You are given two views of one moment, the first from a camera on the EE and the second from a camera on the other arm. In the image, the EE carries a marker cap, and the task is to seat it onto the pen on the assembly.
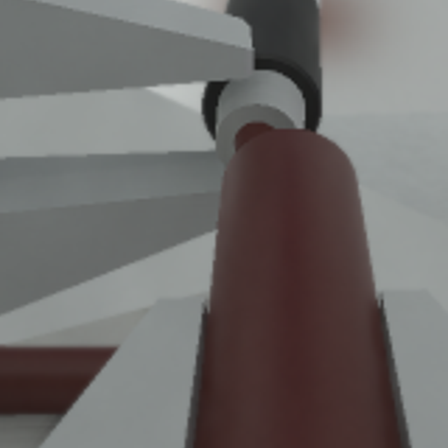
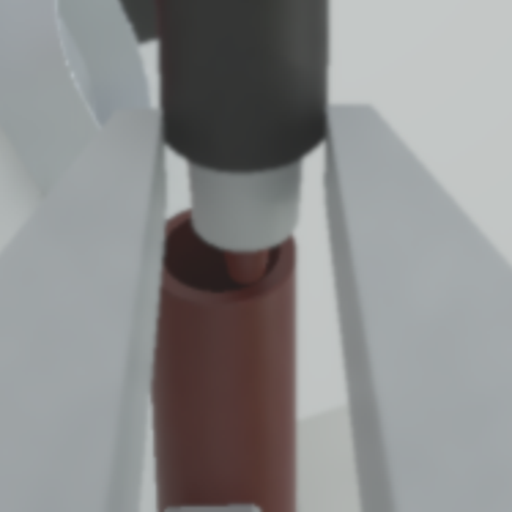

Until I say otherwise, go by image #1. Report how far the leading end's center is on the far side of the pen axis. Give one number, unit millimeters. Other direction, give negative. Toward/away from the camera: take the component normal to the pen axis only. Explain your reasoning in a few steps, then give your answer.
Image #1: leading end at [289, 188], pen at [254, 167]
Image #2: leading end at [221, 249], pen at [246, 271]
Let g be the gap along the axis, d the offset away from image #1's camera, and s the offset to the right in image #1
s ≈ 4.7 mm
In image #1 it looks 2.2 mm out along the axis: 0.47 g + 0.88 d - 0.04 s = 2.2
In image #2 it looks -2.4 mm out along the axis: 0.79 g + 0.06 d - 0.61 s = -2.4
Solving: g = 0.4 mm, d = 2.5 mm
So: 2.5

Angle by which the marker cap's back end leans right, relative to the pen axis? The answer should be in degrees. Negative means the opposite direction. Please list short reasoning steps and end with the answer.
Leading end at [289, 188]
30 mm back along its center line: [294, 339]
If it were straight, that would be at [283, 339]
The difference has a component of 11.2 px right
At about 10.09 px/mm, that's 11.2 / 10.09 = 1.1 mm
Its back end leans asin(1.1 / 30) = 2° that way, so its leading end points left
So: 2

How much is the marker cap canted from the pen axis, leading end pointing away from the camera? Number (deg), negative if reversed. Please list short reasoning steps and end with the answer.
Leading end at [289, 188]
30 mm back along its center line: [294, 339]
If it were straight, that would be at [283, 339]
The difference has a component of 0.9 px closer to the camera
At about 8.38 px/mm, that's 0.9 / 8.38 = 0.1 mm
Its back end leans asin(0.1 / 30) = 0° that way
So: 0

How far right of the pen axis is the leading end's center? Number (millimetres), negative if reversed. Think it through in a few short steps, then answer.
Leading end at [289, 188], pen at [254, 167]
Gap along the axis ≈ 0.5 mm
Pushed straight on, it lands at [290, 187]
Its miss has a component of 36.8 px right
Scale that way ≈ 7.77 px/mm
Offset = 36.8 / 7.77 = 4.7 mm
So: 4.7
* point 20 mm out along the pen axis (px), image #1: [244, 255]
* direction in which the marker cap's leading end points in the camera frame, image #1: [-0.03, -0.34, 0.94]
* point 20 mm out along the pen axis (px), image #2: [248, 421]
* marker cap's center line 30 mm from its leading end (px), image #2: [225, 453]
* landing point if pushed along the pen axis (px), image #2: [221, 245]
